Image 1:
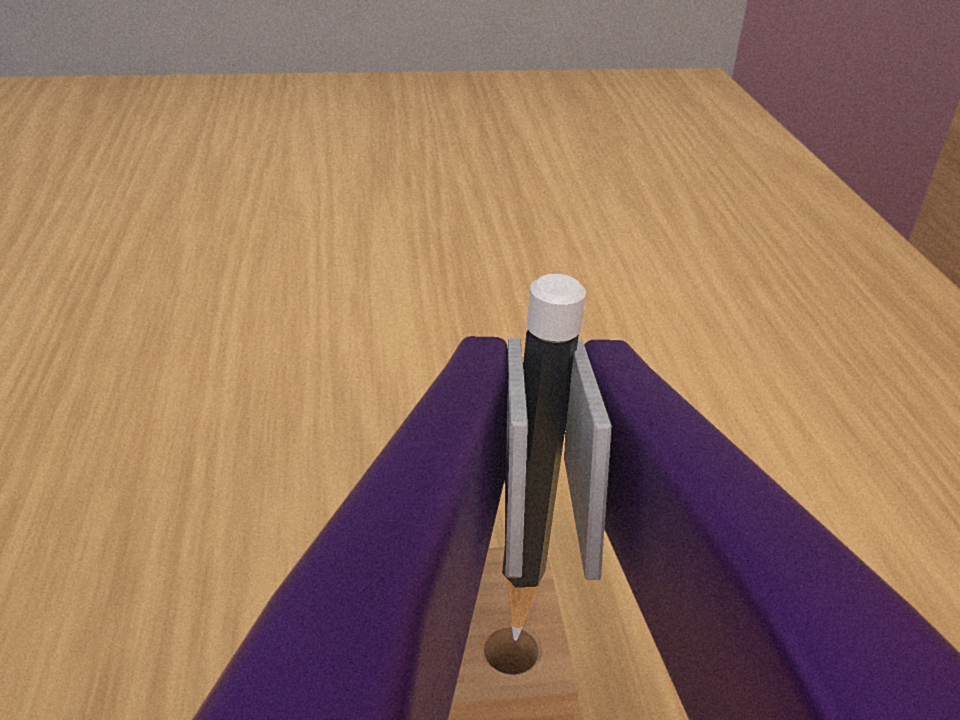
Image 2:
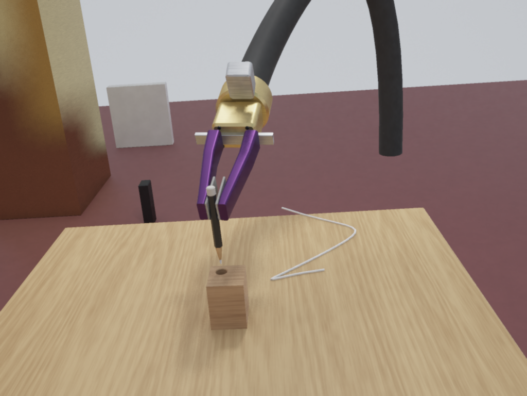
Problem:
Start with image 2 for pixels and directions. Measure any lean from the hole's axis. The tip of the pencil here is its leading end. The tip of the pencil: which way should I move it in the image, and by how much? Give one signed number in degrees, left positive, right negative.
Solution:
2°

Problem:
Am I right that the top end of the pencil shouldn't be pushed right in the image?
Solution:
No

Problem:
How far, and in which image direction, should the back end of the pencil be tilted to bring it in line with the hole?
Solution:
2° to the right

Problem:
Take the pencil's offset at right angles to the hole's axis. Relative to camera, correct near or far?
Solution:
Near

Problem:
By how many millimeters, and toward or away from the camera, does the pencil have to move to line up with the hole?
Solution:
3 mm toward the camera.

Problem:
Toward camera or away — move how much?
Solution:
3 mm toward the camera.
